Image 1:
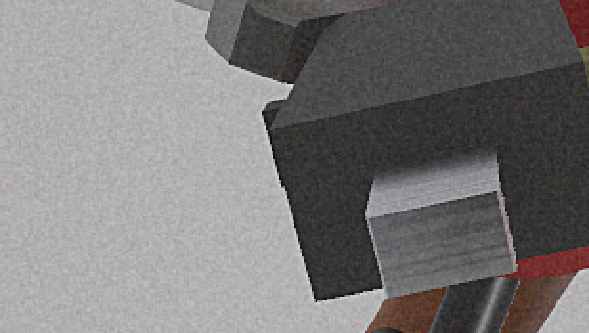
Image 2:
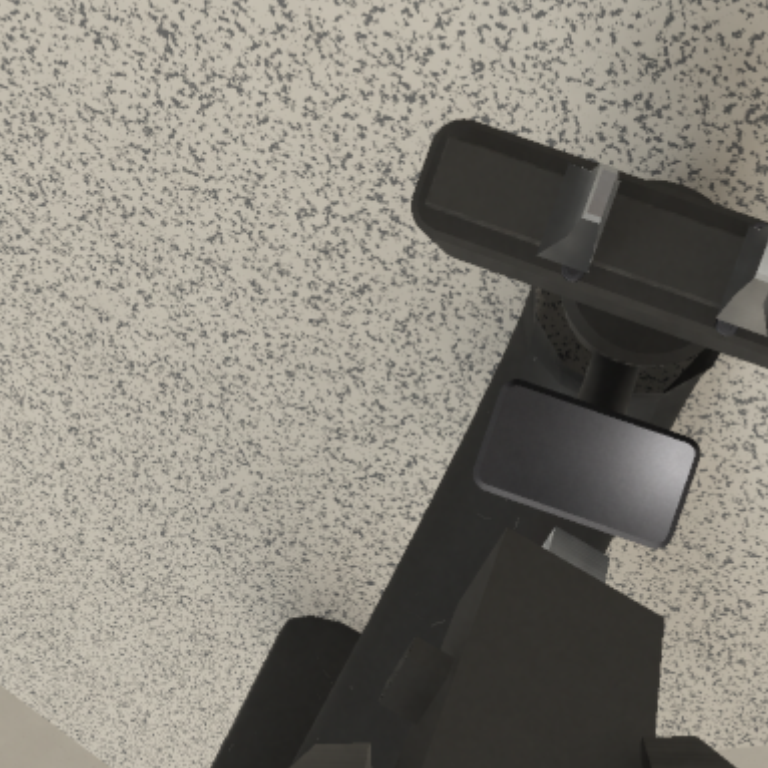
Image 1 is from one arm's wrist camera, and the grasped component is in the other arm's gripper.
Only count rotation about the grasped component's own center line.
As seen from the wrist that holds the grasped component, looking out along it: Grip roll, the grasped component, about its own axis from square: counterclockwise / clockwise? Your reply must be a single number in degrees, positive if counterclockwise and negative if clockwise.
-29
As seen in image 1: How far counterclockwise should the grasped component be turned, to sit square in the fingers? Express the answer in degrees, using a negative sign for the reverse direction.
-29
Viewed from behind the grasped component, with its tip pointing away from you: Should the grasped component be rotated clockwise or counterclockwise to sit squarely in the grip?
counterclockwise
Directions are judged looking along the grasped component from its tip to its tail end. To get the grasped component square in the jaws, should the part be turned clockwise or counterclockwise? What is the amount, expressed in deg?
clockwise, 29 degrees
